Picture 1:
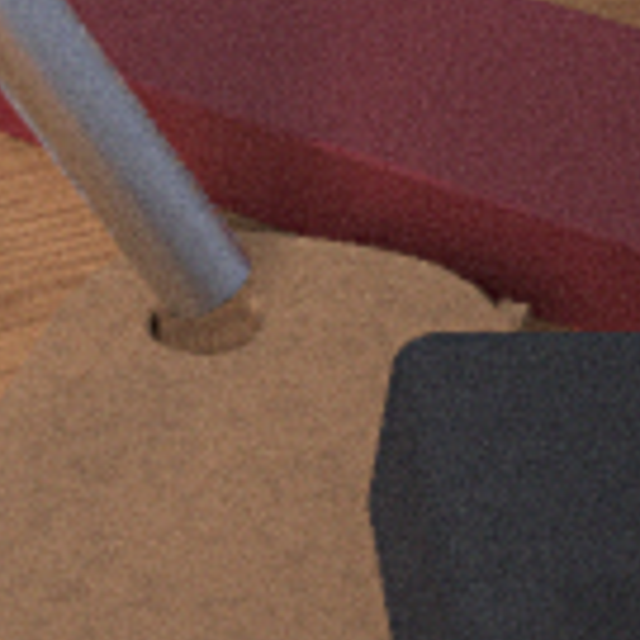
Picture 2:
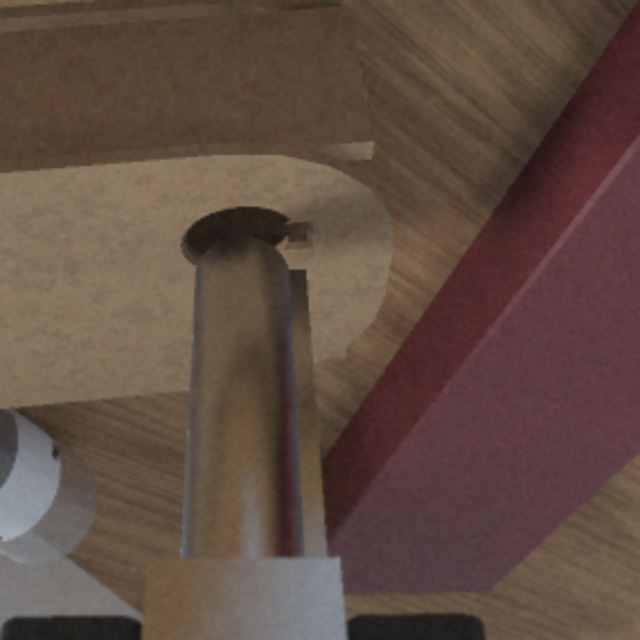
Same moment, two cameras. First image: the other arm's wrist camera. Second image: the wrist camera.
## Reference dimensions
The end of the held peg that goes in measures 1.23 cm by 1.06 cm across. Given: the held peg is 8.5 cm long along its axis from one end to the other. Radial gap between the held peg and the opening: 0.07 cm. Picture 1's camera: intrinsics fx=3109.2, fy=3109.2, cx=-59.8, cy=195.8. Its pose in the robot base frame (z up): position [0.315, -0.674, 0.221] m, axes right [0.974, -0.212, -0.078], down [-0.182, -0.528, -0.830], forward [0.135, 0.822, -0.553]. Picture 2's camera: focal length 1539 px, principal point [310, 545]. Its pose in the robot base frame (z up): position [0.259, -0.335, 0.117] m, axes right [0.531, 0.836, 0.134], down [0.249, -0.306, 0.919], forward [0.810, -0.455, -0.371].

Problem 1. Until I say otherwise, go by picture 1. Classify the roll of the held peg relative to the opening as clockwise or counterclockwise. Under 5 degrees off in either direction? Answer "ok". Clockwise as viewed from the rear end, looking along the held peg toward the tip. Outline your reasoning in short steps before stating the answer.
Across its tip, its midline runs from [176, 298] to [246, 278]
Matched to the opening, that would run from [175, 299] to [247, 277]
So it's rolled about 1° clockwise
Final answer: ok
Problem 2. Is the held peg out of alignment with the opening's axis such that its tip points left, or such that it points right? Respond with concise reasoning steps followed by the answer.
Tip at [211, 288]
30 mm back along its center line: [57, 78]
If it were straight, that would be at [202, 49]
The difference has a component of 146.8 px left
At about 9.73 px/mm, that's 146.8 / 9.73 = 15.1 mm
Its rear end leans asin(15.1 / 30) = 30° that way, so its tip points right
Final answer: right
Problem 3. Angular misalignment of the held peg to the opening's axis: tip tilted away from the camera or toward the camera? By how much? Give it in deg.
toward, 5 degrees
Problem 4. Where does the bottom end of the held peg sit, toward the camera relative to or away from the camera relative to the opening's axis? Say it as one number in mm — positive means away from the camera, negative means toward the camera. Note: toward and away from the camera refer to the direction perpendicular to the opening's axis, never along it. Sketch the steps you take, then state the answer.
Picture 1: tip at [211, 288], opening at [205, 318]
Picture 2: tip at [242, 277], opening at [239, 241]
Let g be the gap along the axis, d the offset away from picture 1's camera, and s the offset to the right in picture 1
s ≈ 0.8 mm
In picture 1 it looks 3.2 mm out along the axis: 0.81 g + 0.59 d = 3.2
In picture 2 it looks -0.2 mm across the axis (right is positive): 0.96 d + 0.27 s = -0.2
Solving: g = 4.3 mm, d = -0.4 mm
Final answer: -0.4
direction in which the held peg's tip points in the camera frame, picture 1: [0.56, 0.74, 0.37]
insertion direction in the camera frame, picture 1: [0.08, 0.83, 0.55]
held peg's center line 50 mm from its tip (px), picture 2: [243, 555]
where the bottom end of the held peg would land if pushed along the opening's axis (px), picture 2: [238, 245]
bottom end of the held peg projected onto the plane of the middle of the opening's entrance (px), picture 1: [212, 320]
